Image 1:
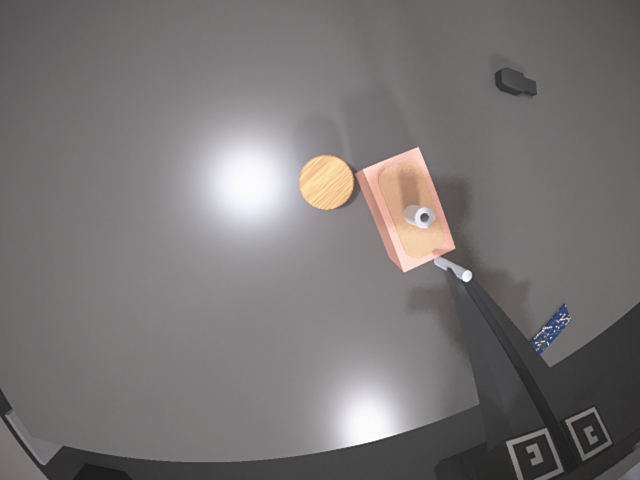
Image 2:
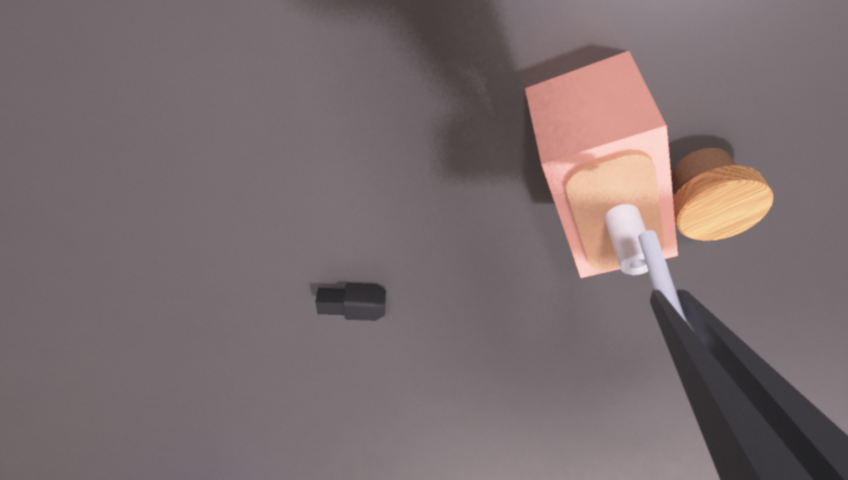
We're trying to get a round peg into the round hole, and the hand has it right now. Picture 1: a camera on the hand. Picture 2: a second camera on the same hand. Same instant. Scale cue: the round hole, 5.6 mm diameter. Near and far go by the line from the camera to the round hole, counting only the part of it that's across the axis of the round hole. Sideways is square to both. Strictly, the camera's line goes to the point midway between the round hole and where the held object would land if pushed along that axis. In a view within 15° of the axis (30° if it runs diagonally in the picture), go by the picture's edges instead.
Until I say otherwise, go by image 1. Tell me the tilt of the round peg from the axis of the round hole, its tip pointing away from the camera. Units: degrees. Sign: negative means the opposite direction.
0
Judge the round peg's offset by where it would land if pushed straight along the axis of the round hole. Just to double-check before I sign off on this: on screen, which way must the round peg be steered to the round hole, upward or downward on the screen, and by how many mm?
Upward, 19.7 mm
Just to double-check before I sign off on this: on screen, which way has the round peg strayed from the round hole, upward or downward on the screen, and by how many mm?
Downward, 19.7 mm
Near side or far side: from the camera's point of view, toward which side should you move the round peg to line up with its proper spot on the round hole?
Near side
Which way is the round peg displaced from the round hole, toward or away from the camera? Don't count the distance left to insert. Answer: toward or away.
away
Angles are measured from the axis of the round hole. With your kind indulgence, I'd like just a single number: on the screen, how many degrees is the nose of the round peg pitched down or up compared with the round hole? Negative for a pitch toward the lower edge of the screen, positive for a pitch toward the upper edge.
-2°
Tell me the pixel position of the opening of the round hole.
[424, 217]
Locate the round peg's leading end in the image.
[438, 260]
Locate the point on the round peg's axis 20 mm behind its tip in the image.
[452, 268]
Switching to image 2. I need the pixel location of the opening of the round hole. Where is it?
[638, 265]
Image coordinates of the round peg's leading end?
[646, 235]
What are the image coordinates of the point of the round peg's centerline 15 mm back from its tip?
[660, 275]
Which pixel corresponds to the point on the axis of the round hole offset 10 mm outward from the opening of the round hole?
[646, 288]
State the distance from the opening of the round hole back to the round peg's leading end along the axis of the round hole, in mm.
7.0
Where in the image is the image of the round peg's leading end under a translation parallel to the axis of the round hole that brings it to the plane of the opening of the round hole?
[640, 219]
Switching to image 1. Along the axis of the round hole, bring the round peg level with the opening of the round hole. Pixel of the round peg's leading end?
[433, 258]
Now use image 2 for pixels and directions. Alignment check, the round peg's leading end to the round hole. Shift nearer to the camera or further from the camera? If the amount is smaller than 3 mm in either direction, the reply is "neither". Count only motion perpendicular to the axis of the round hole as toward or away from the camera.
further
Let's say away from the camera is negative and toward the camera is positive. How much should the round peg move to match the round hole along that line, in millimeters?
-24.7 mm
